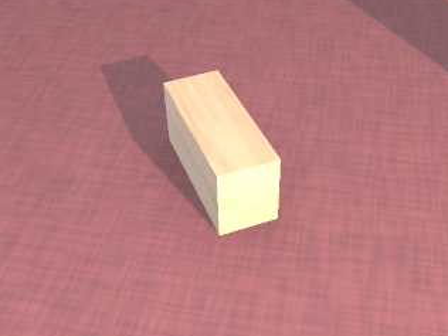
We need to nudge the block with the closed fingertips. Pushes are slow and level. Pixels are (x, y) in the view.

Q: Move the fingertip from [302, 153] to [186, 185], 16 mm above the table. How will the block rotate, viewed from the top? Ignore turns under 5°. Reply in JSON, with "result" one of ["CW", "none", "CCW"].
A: {"result": "CW"}
